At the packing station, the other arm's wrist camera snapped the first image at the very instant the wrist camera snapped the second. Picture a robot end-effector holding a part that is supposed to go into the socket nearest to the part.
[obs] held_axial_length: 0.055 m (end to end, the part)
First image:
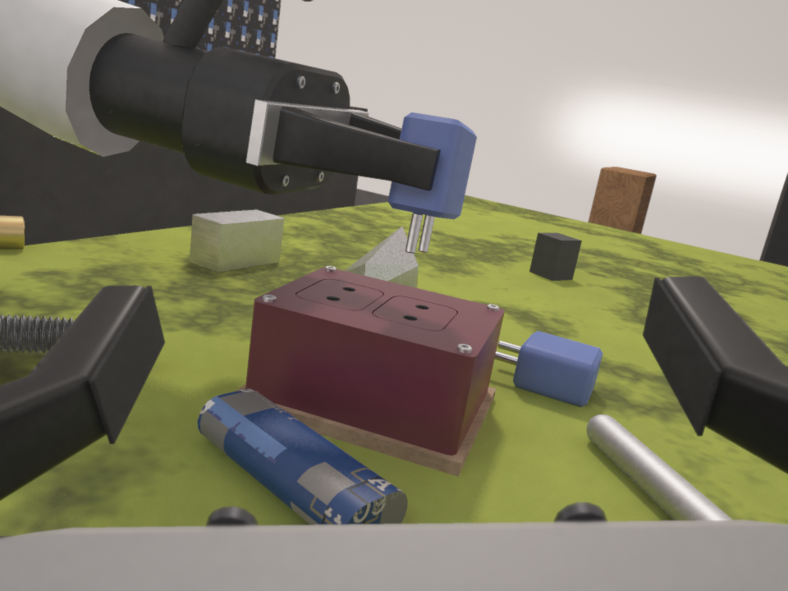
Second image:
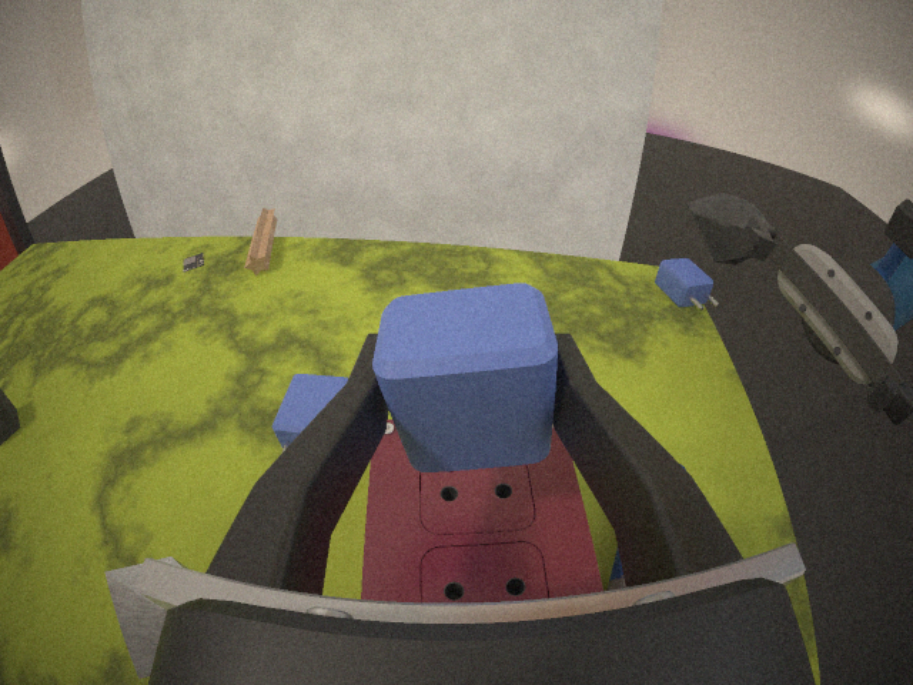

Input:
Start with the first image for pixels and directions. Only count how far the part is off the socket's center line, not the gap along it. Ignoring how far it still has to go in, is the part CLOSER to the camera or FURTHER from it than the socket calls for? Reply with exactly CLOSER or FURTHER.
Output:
FURTHER
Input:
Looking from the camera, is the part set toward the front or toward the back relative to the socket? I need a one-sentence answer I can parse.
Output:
It is set toward the back.
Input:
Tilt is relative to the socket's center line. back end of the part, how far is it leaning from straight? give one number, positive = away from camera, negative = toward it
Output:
+8°
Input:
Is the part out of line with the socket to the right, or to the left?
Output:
left
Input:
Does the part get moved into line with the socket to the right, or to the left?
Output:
right
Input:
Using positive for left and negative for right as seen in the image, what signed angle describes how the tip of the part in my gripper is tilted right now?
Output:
2°
